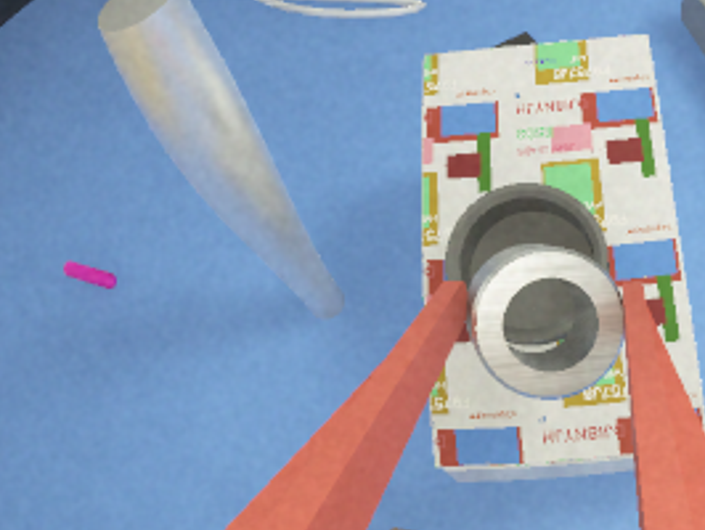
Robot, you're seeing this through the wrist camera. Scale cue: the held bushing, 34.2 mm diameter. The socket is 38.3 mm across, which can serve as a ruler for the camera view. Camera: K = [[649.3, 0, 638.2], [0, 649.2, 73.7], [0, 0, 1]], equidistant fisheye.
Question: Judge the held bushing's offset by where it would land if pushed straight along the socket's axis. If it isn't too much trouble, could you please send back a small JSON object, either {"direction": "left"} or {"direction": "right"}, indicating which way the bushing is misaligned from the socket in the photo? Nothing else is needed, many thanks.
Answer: {"direction": "right"}

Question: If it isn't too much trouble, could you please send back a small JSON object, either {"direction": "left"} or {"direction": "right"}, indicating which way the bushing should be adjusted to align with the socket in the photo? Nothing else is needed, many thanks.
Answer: {"direction": "left"}

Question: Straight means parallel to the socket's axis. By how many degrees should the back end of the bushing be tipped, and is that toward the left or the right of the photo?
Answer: 16.6°, toward the left.

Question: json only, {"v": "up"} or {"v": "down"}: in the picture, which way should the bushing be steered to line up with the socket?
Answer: {"v": "up"}

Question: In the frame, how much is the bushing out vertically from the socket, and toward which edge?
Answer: 16.3 mm, toward the bottom edge

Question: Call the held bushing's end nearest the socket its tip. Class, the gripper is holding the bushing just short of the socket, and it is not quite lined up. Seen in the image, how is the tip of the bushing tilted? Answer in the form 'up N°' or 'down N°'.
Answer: up 13.6°
